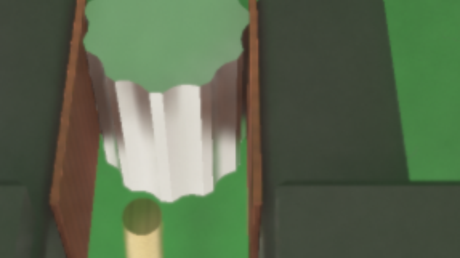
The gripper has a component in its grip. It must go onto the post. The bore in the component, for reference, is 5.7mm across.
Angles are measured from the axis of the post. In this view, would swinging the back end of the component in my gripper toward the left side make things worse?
Yes
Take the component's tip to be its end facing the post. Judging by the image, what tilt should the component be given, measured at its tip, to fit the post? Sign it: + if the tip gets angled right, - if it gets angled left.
-2°
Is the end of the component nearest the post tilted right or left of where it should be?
right
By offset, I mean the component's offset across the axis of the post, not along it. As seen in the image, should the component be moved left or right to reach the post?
Left
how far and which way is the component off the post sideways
4.5 mm right
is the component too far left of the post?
no
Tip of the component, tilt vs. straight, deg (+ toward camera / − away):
2°
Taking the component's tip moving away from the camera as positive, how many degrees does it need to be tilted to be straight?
2°
